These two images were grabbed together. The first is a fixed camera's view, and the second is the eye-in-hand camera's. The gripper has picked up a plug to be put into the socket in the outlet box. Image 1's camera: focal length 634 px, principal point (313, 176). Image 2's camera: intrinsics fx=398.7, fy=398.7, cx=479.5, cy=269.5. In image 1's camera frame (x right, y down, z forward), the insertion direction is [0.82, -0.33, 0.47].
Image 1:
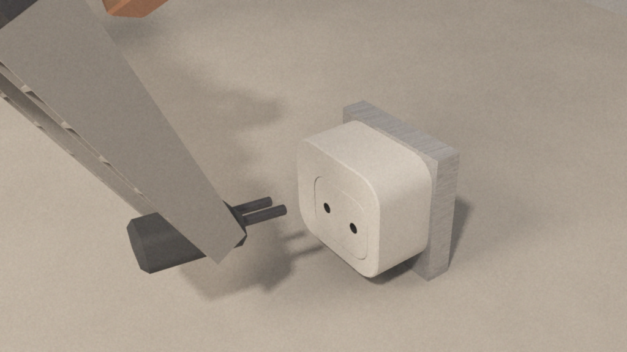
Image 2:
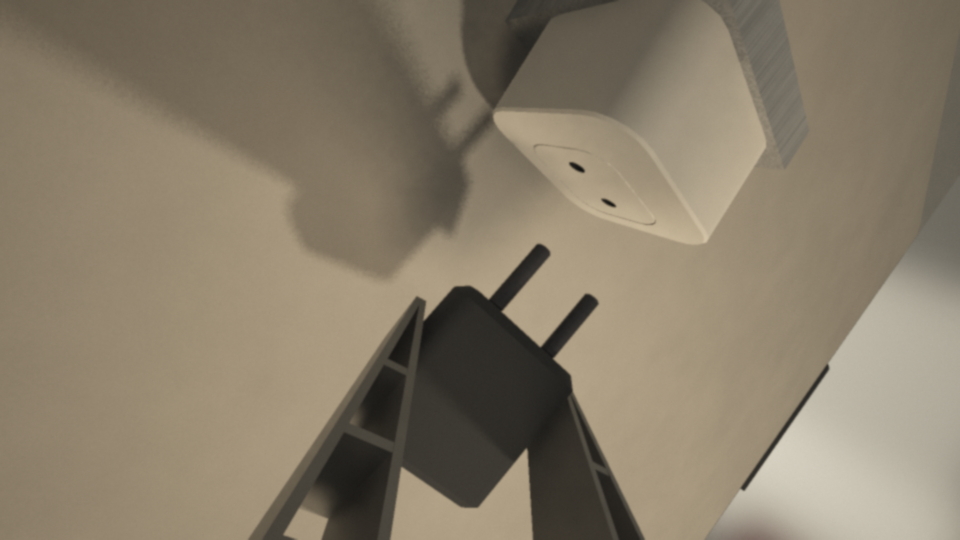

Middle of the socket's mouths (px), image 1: (339, 217)
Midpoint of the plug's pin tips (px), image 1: (278, 204)
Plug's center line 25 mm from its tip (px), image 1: (219, 221)
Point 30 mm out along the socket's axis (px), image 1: (282, 244)
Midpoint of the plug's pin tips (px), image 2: (569, 273)
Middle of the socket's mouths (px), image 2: (593, 186)
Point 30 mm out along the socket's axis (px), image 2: (538, 273)
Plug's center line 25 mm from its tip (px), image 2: (504, 349)
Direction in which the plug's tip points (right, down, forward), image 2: [0.66, -0.75, 0.10]
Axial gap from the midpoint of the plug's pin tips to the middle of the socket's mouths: 26.9 mm
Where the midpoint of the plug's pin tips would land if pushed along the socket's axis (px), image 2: (626, 182)
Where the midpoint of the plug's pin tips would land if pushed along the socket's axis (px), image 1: (330, 182)
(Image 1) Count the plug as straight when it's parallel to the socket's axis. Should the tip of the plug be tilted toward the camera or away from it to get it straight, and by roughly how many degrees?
Away from the camera, 9°
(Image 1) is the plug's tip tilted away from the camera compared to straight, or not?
no
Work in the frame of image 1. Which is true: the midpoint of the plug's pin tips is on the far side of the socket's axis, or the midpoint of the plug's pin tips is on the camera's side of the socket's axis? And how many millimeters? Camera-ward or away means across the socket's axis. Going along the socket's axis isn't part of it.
5.0 mm to the camera's side
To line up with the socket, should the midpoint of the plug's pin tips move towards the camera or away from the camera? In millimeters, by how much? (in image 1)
5.0 mm away
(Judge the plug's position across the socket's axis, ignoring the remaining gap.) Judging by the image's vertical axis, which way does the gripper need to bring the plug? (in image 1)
Down
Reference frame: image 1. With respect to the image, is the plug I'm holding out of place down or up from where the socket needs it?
up
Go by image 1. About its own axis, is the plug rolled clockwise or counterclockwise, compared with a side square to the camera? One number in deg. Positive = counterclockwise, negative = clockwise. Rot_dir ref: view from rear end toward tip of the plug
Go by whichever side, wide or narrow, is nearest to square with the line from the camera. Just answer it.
-15
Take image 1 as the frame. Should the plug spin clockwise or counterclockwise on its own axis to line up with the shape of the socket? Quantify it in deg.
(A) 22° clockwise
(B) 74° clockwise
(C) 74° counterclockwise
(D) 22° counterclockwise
A
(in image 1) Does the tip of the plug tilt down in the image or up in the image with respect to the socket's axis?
Down
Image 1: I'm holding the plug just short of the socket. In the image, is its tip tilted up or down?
Down
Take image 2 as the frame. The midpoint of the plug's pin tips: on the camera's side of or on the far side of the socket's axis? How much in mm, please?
14.8 mm to the camera's side
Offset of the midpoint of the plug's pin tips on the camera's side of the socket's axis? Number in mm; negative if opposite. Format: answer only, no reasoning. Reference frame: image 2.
+14.8
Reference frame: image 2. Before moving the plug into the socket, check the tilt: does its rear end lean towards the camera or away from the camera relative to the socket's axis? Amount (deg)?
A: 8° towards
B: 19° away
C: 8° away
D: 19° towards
A
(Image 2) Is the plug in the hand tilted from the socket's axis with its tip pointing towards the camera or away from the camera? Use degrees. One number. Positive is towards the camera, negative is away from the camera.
-8
